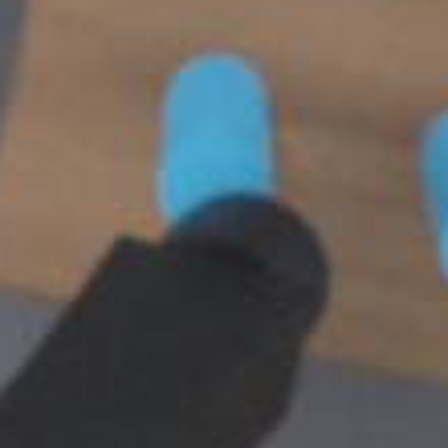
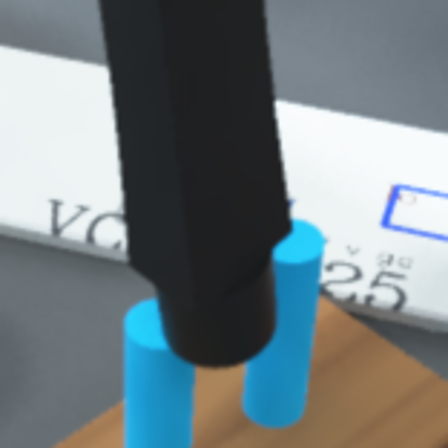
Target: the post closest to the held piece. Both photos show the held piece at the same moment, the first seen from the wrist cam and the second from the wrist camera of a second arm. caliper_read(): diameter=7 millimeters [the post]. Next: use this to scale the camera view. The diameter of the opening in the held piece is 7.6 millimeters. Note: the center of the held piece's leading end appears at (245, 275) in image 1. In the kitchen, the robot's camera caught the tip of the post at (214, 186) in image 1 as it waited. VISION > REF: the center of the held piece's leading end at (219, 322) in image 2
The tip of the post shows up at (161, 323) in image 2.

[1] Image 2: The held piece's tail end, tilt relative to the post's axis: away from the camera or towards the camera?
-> towards
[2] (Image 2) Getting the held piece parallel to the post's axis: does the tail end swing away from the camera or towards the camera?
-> away
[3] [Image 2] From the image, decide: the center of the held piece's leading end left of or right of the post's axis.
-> right
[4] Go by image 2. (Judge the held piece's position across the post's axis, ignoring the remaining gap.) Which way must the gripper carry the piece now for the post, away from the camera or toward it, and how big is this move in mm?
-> Away from the camera, 1.2 mm.
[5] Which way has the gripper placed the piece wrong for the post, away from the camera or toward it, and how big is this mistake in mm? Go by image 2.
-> Toward the camera, 1.2 mm.
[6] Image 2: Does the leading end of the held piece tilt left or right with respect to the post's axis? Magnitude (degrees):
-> right, 6°
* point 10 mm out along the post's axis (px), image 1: (214, 228)
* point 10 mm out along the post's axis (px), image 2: (163, 241)
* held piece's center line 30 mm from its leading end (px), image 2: (192, 93)
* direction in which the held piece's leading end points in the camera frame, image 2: [0.11, 0.47, 0.88]
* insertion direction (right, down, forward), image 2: [-0.01, 0.64, 0.77]
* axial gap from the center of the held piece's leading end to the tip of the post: 1.5 mm
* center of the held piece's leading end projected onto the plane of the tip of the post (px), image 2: (218, 334)
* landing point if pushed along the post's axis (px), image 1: (244, 268)
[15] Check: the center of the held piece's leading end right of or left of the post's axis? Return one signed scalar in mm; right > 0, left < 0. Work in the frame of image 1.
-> 2.1
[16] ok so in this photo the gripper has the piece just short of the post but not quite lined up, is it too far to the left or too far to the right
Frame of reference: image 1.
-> too far to the right
